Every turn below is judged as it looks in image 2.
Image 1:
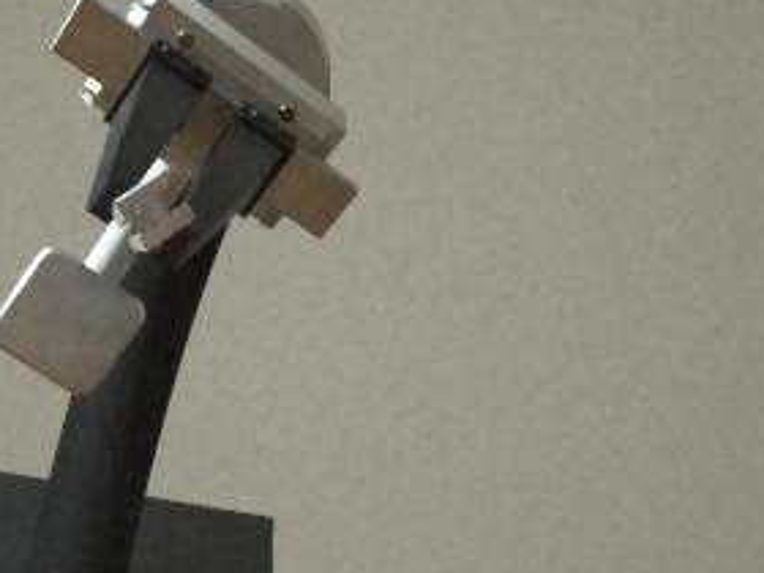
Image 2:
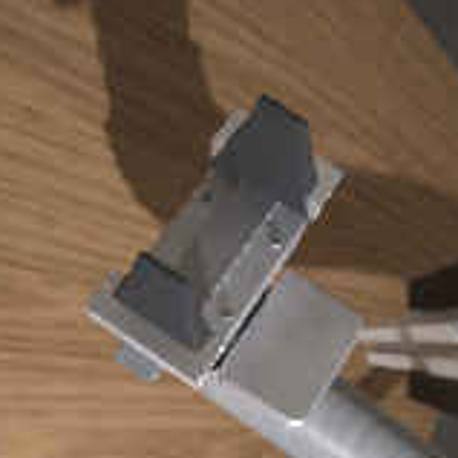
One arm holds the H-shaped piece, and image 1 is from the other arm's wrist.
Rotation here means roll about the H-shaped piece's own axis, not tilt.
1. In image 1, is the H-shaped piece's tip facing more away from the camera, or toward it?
Toward

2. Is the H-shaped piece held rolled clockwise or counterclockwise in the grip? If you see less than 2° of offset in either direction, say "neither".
Counterclockwise
